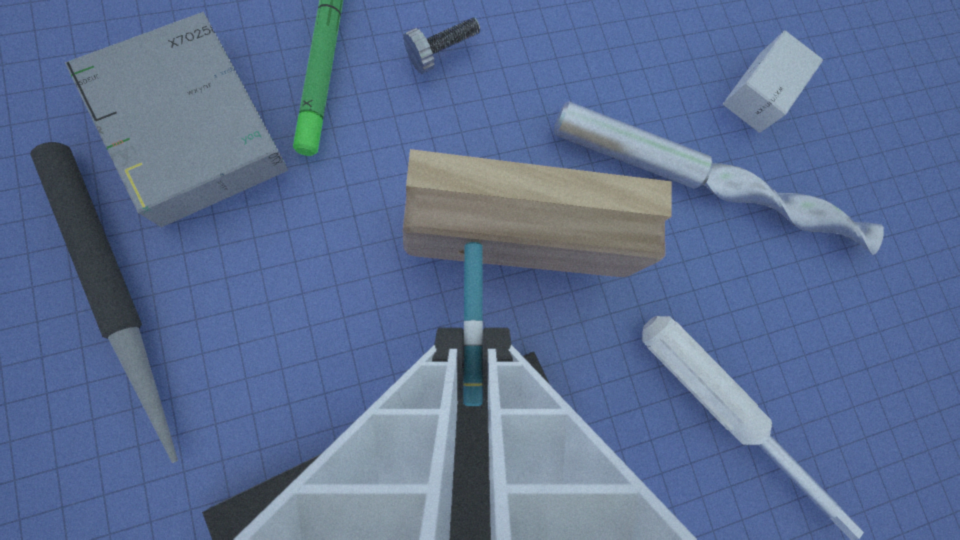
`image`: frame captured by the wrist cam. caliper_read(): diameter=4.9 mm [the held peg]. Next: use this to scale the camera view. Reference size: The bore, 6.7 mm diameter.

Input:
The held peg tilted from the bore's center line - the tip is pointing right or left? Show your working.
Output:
Tip at (473, 243)
30 mm back along its center line: (473, 356)
If it were straight, that would be at (464, 356)
The difference has a component of 8.6 px right
At about 3.89 px/mm, that's 8.6 / 3.89 = 2.2 mm
Its tail end leans asin(2.2 / 30) = 4° that way, so its tip points left
Answer: Left
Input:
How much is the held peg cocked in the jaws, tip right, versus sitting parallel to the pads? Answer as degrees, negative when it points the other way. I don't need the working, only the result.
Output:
0
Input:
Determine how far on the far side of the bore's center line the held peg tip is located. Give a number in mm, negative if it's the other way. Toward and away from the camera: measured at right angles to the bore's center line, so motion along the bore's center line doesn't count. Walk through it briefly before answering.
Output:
Tip at (473, 243), bore at (470, 253)
Gap along the axis ≈ 0.3 mm
Pushed straight in, it lands at (473, 242)
Its miss has a component of 11.2 px towards the camera
Scale that way ≈ 0.91 px/mm
Offset = 11.2 / 0.91 = 12.3 mm
Answer: -12.3
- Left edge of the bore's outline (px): (458, 252)
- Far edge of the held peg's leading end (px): (473, 245)
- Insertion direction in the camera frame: [0.07, -0.97, 0.22]
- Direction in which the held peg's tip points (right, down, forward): [0.00, -0.98, 0.17]
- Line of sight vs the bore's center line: 76 degrees
